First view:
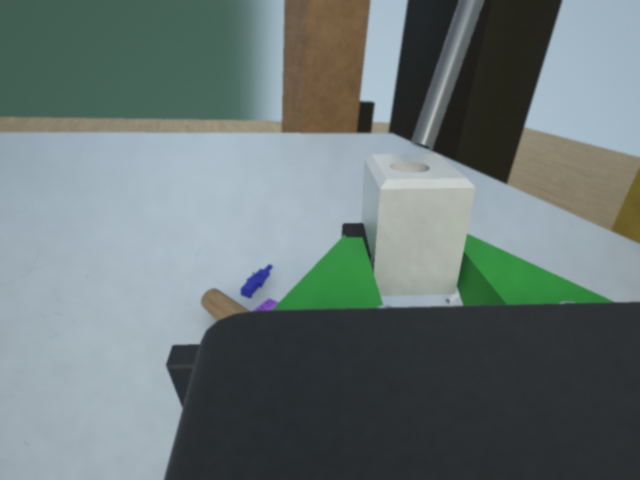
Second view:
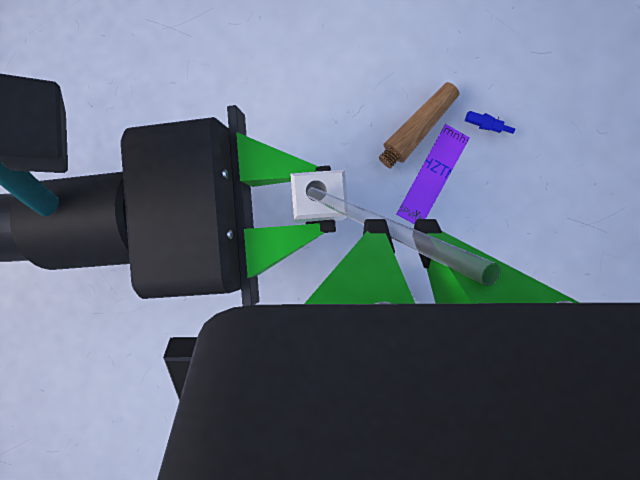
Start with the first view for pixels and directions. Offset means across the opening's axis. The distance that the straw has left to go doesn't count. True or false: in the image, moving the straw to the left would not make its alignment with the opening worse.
True
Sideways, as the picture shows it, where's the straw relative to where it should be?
Too far right
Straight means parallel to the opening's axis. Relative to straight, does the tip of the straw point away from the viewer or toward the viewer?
toward
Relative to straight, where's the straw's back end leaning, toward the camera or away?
It's leaning away from the camera.
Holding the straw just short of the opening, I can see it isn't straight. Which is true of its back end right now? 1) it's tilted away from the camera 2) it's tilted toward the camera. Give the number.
1
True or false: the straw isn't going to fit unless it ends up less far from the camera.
False
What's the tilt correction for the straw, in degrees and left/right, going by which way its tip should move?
13° right
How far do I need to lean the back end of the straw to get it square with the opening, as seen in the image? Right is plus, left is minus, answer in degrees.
-13°
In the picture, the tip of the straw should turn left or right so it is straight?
right
